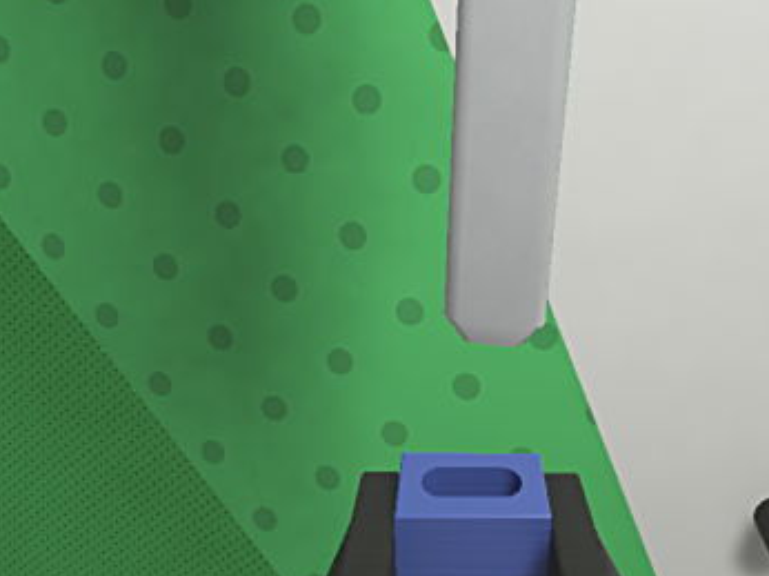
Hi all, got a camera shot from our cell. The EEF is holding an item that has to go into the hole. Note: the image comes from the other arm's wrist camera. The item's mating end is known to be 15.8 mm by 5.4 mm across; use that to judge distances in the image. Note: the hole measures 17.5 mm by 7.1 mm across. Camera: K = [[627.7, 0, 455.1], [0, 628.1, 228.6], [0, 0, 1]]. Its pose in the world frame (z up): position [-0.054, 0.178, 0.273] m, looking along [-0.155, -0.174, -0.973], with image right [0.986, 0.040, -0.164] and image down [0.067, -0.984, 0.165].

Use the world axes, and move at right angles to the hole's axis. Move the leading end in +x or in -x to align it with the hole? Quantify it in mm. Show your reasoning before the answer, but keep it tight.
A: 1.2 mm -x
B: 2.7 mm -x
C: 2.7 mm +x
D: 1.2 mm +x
Move right ≈ -2.7 mm, along [0.99, 0.02, -0.11]
Move away from the camera ≈ -0.2 mm, along [-0.11, 0.19, -0.97]
x: -2.7 × 0.99 + -0.2 × -0.11 = -2.7 mm
Final answer: B
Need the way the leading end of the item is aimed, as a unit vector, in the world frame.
[-0.03, -0.99, -0.13]
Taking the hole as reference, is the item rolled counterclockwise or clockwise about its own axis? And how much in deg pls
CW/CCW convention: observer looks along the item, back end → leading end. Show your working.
Across its leading end, its midline runs from (462, 336) to (522, 343)
Matched to the hole, that would run from (462, 338) to (522, 341)
So it's rolled about 9° clockwise
Final answer: clockwise, 9 degrees
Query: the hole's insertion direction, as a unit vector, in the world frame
[0.00, -0.98, -0.19]
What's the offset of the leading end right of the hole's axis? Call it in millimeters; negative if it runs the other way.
2.7
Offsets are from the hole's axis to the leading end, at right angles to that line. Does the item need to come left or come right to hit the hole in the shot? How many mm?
Left, 2.7 mm
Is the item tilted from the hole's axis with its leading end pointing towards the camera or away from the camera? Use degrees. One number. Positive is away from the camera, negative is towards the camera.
-4
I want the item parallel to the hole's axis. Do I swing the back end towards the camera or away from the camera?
towards
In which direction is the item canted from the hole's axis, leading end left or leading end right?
left
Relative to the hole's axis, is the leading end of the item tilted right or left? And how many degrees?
left, 2 degrees
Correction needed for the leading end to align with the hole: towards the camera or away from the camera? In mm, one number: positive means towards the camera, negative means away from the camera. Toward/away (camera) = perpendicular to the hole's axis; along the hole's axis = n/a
0.2
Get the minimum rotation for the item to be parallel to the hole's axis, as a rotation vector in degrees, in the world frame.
[4, 0, 2]
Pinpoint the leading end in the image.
(492, 340)
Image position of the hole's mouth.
(471, 481)
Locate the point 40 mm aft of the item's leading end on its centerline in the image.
(510, 79)
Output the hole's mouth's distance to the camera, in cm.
11.7 cm
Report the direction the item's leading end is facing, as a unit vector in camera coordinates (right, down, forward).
[-0.05, 0.95, 0.30]
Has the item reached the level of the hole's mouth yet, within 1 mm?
no
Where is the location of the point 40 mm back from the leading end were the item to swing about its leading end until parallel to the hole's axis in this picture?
(500, 81)
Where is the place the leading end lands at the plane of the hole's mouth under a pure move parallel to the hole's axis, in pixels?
(487, 481)
